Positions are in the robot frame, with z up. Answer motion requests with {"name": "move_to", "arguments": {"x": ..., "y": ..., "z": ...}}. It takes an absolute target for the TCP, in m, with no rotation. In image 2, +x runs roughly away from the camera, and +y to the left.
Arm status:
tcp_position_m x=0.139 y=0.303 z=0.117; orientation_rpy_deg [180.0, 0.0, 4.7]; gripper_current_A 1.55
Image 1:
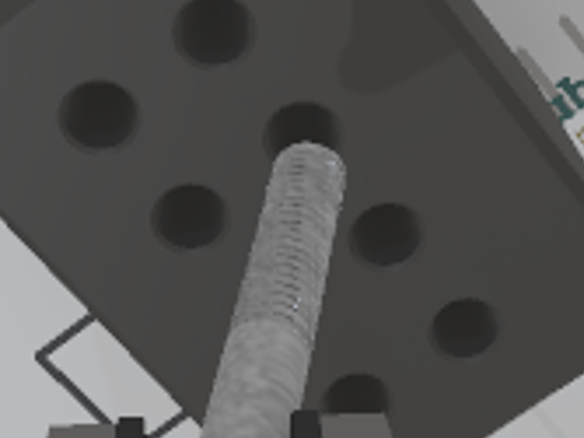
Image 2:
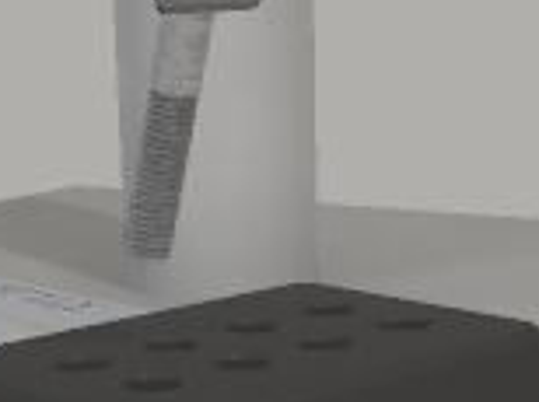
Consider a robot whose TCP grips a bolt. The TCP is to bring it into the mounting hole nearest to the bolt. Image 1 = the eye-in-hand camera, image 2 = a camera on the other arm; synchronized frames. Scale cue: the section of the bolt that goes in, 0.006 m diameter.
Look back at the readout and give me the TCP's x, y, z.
x=0.139 y=0.303 z=0.117
